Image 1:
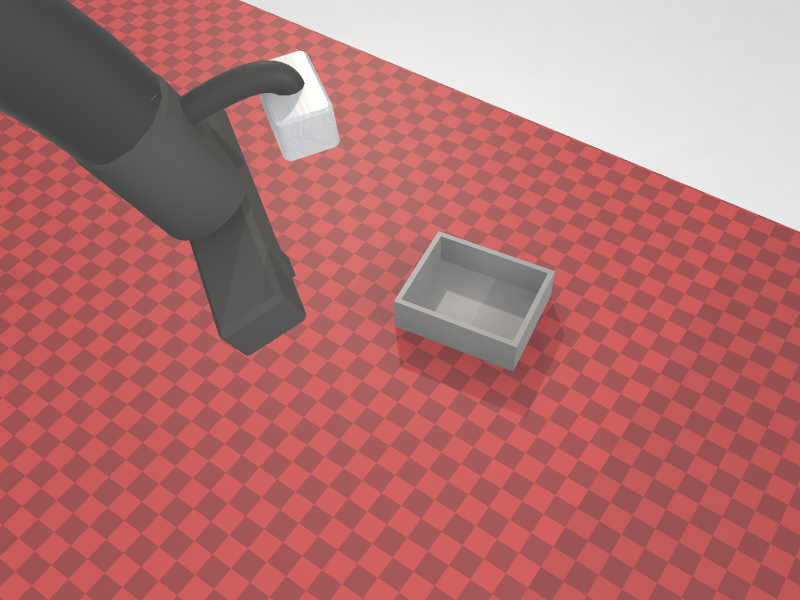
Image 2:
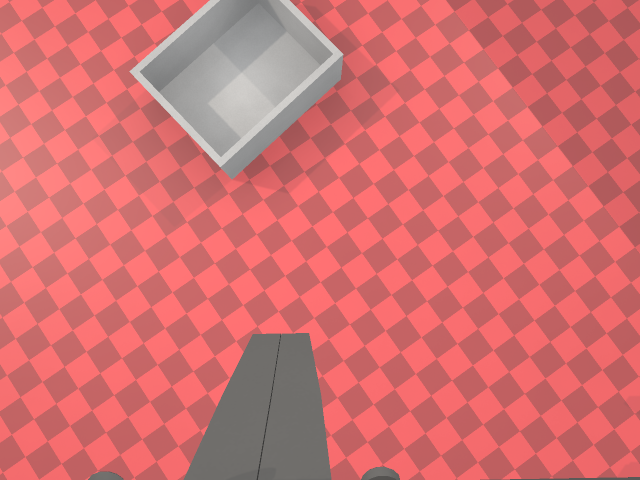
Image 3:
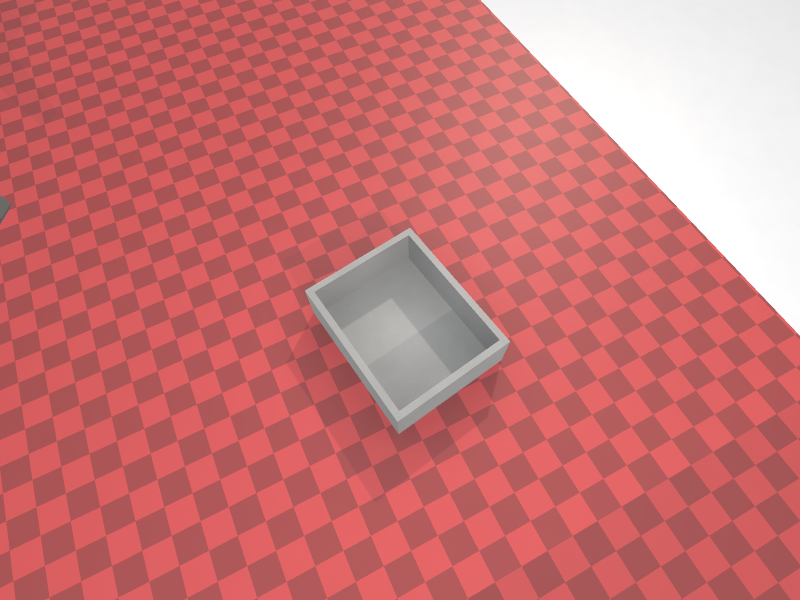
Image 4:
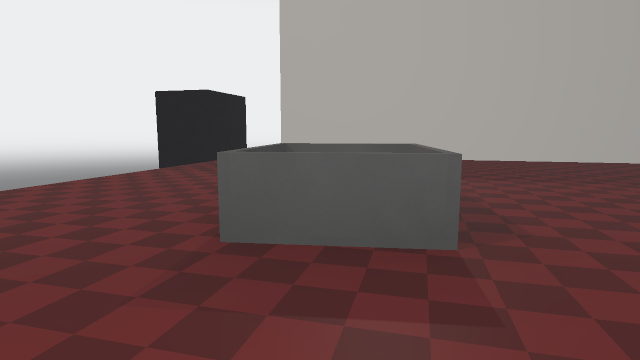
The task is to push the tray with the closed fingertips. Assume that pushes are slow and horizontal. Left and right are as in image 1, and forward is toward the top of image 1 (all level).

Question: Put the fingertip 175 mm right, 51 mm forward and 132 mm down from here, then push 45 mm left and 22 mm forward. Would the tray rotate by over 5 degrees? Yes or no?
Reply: No
